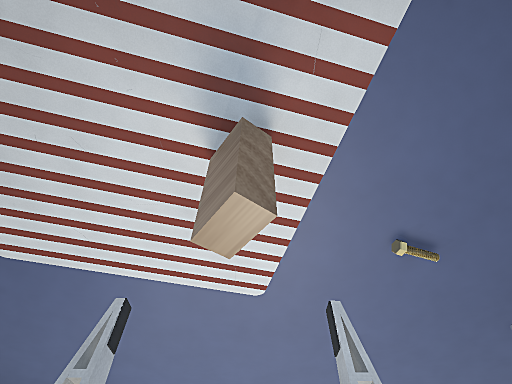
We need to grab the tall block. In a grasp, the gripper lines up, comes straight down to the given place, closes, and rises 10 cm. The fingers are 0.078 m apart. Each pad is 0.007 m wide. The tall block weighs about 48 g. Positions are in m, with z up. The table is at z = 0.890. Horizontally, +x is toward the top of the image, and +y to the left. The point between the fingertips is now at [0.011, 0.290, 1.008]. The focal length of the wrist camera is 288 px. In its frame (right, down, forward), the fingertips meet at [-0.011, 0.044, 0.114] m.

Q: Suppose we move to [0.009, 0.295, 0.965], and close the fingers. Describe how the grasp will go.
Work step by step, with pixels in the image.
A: Open fingertips: [151, 227] and [301, 229]
Their height above the table: 0.075 m
Way in: clear.
The fingers overlap it by 0.004 m from their tips.
Width at the pads: 0.035 m
Once gripped, the pads press on it about 15° from head-on.
Weight: about 48 g
Center of mass: [236, 181], 0.005 m horizontally from the middle of where it's gripped
The pads can hold that.
Answer: It's held firmly, and lifts cleanly.

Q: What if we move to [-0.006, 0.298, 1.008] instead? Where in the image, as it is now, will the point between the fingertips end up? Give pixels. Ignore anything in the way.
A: [211, 325]

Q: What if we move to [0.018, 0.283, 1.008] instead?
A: [246, 294]
